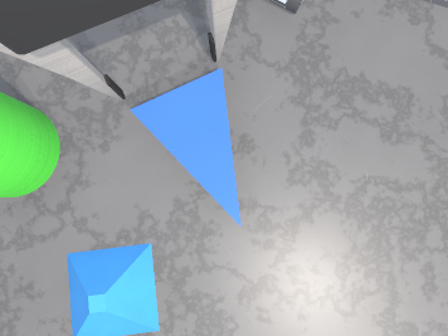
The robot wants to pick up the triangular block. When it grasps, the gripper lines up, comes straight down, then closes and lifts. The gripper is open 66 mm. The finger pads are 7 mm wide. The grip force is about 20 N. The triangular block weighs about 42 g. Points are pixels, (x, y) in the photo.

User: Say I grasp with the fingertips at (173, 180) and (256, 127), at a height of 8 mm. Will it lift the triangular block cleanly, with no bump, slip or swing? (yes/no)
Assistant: yes
